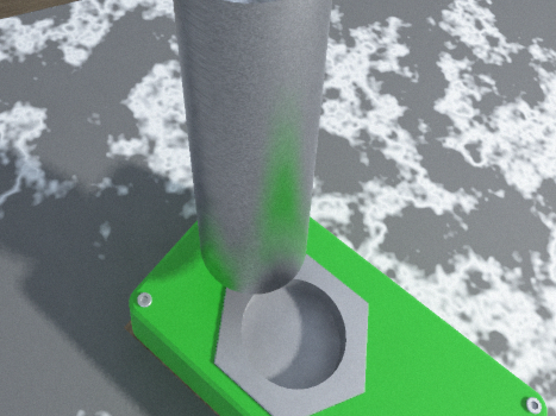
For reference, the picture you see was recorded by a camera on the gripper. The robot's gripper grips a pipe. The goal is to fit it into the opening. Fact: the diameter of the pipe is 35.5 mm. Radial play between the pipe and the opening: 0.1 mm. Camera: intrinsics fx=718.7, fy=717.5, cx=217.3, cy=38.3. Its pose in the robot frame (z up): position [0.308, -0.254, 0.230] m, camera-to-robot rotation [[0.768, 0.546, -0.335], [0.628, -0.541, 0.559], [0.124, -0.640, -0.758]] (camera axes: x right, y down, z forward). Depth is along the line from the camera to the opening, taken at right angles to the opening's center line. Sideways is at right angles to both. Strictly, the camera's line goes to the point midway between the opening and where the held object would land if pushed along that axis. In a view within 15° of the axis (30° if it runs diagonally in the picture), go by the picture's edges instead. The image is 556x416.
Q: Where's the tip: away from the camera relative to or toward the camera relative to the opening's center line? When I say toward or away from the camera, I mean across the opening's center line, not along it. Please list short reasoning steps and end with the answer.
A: Tip at (253, 243), opening at (293, 331)
Gap along the axis ≈ 19.0 mm
Pushed straight in, it lands at (247, 262)
Its miss has a component of 42.6 px away from the camera
Scale that way ≈ 2.86 px/mm
Offset = 42.6 / 2.86 = 14.9 mm
Answer: Away
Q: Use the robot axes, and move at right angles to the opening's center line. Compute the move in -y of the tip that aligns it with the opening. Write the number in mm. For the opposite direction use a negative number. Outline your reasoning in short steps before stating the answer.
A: Move right ≈ 23.4 mm, along [0.97, 0.26, 0.03]
Move away from the camera ≈ -14.9 mm, along [-0.26, 0.96, 0.10]
y: 23.4 × 0.26 + -14.9 × 0.96 = -8.2 mm
Answer: 8.2
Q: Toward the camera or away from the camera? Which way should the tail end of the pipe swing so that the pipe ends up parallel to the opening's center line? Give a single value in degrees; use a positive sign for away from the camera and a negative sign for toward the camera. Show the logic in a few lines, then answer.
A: Tip at (253, 243)
50 mm back along its center line: (252, 156)
If it were straight, that would be at (271, 180)
The difference has a component of 15.3 px away from the camera
At about 3.21 px/mm, that's 15.3 / 3.21 = 4.8 mm
Its tail end leans asin(4.8 / 50) = 6° that way, so its tip points toward the camera
Answer: -6
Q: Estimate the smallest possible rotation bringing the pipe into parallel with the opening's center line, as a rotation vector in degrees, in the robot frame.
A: [3, 10, 1]
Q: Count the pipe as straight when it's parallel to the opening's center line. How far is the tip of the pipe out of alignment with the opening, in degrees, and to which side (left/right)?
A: 9 degrees, right
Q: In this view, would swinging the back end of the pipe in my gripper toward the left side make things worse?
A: Yes
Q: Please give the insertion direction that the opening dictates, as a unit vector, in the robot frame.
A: [0.00, 0.10, -1.00]
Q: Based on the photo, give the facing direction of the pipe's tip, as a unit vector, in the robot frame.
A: [0.17, 0.04, -0.98]
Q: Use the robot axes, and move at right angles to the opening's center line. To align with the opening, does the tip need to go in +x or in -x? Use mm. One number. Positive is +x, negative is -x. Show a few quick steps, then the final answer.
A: Move right ≈ 23.4 mm, along [0.97, 0.26, 0.03]
Move away from the camera ≈ -14.9 mm, along [-0.26, 0.96, 0.10]
x: 23.4 × 0.97 + -14.9 × -0.26 = 26.6 mm
Answer: 26.6
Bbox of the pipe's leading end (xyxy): [200, 197, 306, 294]
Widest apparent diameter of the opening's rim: 113 px
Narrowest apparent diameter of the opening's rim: 102 px
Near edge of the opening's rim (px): (274, 383)
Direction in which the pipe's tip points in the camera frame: [0.04, 0.70, 0.71]
